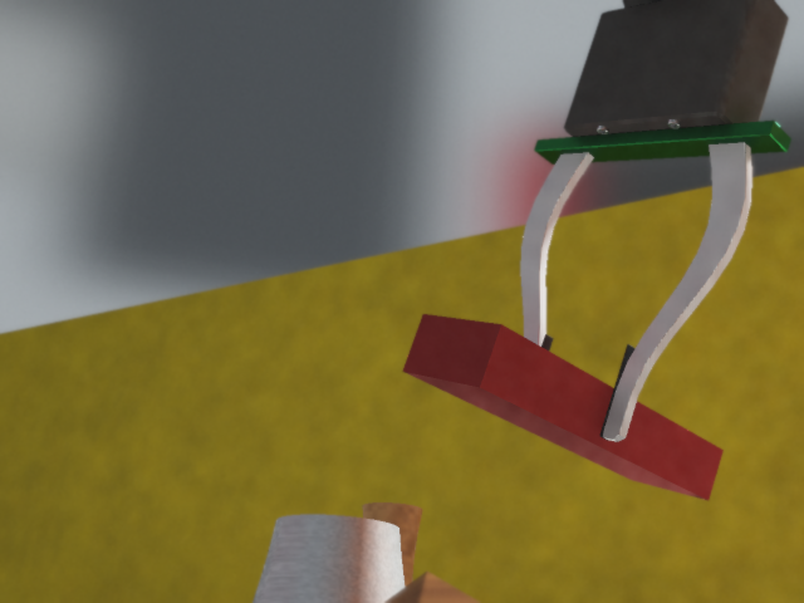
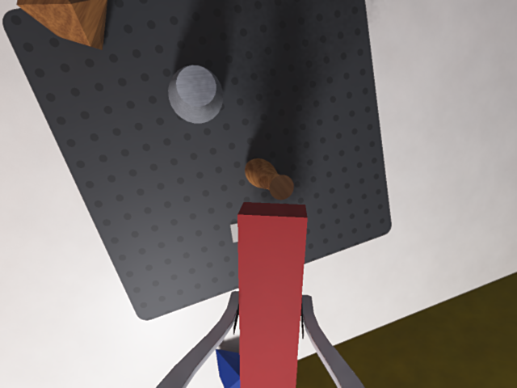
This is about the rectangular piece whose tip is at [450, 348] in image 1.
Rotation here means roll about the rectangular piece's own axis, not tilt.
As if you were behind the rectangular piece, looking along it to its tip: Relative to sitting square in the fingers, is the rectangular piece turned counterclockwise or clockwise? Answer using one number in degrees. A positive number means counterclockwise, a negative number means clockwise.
1
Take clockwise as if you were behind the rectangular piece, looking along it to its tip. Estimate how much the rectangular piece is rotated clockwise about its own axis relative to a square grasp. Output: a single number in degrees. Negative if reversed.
-1
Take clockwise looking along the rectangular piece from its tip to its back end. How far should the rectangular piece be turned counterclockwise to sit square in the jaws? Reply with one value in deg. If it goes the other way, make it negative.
1
